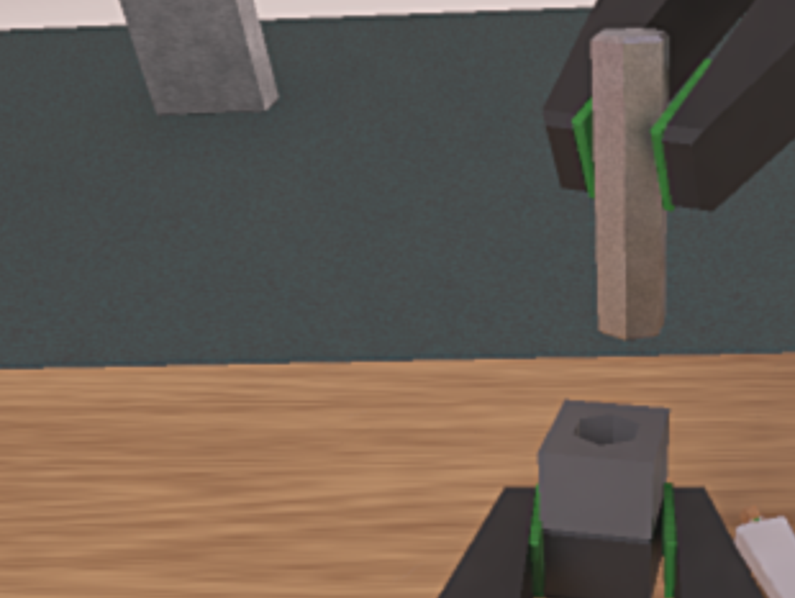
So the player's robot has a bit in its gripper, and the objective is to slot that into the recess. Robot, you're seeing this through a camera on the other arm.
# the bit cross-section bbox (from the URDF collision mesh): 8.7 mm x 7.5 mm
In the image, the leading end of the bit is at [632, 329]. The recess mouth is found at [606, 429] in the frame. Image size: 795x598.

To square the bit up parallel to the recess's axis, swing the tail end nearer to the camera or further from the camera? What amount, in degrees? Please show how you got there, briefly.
If it were straight, the bit would be seen about 69° from end-on
It's seen about 68° from end-on
Its tail end leans 69 - 68 = 1° nearer to the camera, so its tip points further from the camera
So: further, 1°

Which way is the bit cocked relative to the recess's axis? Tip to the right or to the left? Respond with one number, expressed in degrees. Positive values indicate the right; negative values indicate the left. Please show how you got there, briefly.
Tip at [632, 329]
30 mm back along its center line: [630, 58]
If it were straight, that would be at [636, 57]
The difference has a component of 5.3 px to the left
At about 9.44 px/mm, that's 5.3 / 9.44 = 0.6 mm
Its tail end leans asin(0.6 / 30) = 1° that way, so its tip points to the right
So: 1

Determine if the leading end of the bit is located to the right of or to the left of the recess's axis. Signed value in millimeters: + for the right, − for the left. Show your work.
Tip at [632, 329], recess at [606, 429]
Gap along the axis ≈ 14.6 mm
Pushed straight in, it lands at [630, 435]
Its miss has a component of 23.8 px to the right
Scale that way ≈ 7.55 px/mm
Offset = 23.8 / 7.55 = 3.2 mm
So: 3.2
